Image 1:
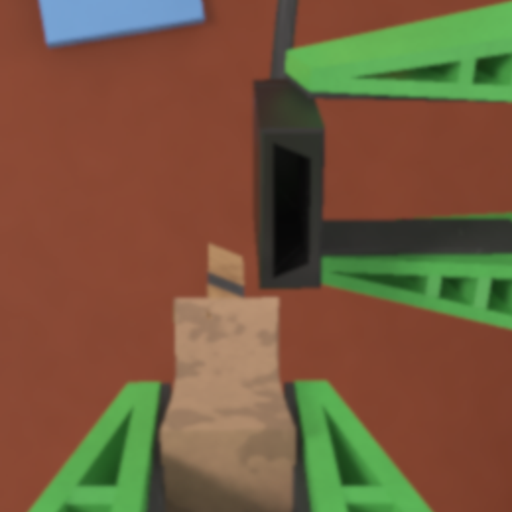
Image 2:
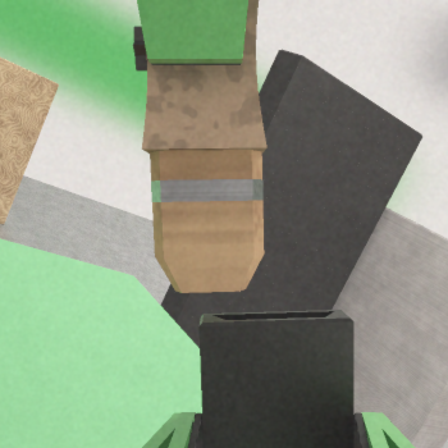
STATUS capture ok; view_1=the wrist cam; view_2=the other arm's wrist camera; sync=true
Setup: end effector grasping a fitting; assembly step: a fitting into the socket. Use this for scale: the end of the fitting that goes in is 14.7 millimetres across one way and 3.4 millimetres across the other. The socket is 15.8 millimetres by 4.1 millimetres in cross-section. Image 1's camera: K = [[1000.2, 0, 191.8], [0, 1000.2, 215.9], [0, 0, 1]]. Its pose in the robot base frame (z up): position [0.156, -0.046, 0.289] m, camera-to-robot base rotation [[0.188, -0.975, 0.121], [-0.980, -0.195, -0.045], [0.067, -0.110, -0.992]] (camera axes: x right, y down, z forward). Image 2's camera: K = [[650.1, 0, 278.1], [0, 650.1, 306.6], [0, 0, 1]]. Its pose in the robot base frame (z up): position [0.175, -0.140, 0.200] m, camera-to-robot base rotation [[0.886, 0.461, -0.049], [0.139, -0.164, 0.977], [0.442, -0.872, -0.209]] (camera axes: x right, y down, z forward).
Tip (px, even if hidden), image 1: x=226, y=289
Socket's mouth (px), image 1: x=291, y=212
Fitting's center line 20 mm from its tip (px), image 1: x=227, y=383
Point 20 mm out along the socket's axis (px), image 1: x=306, y=290
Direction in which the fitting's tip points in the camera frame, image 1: [0.03, -0.35, 0.94]
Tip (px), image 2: x=210, y=291
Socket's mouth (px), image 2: x=274, y=315
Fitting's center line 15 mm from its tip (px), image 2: x=206, y=176
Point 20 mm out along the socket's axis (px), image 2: x=271, y=151
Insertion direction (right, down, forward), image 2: [0.02, 0.99, 0.16]
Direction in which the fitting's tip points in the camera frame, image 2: [0.02, 0.99, 0.16]
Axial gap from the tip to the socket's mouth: 2.4 mm
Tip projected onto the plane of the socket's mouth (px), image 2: x=211, y=308
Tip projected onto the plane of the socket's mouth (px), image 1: x=226, y=280
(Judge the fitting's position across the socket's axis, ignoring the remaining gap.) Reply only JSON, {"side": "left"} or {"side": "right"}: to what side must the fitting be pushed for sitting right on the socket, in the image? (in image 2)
{"side": "right"}
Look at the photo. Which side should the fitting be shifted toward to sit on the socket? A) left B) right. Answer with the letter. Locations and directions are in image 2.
B
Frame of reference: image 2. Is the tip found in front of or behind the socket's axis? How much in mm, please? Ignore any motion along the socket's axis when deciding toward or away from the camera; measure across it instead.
7.0 mm behind
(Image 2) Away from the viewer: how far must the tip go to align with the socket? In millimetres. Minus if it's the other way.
-7.0
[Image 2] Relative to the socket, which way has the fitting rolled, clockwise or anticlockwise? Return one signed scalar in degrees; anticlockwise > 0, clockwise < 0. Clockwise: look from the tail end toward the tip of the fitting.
0.0
